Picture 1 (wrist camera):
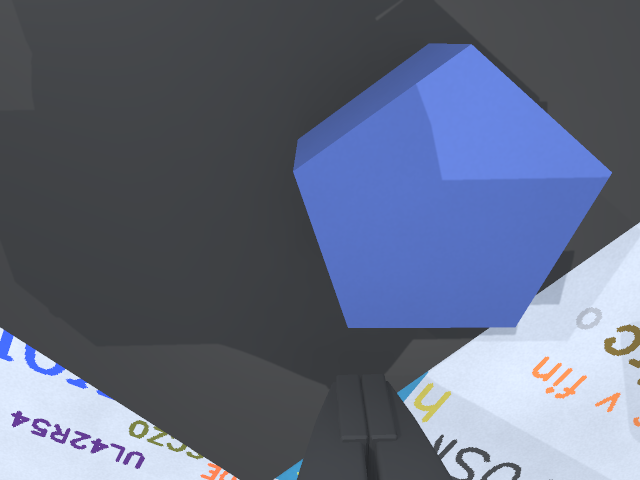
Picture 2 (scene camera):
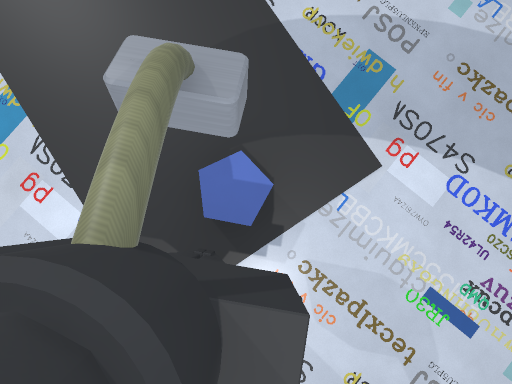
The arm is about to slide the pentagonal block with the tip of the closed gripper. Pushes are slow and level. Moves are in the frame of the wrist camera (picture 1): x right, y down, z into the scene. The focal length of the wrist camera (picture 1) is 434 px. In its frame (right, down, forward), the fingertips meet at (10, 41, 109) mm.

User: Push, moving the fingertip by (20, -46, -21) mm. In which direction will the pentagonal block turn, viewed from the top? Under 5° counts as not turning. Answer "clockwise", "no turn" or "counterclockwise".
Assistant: counterclockwise

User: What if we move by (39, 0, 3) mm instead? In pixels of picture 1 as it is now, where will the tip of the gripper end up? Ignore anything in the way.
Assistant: (507, 399)

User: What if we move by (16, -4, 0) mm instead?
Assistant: (424, 387)

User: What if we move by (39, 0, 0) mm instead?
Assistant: (515, 404)
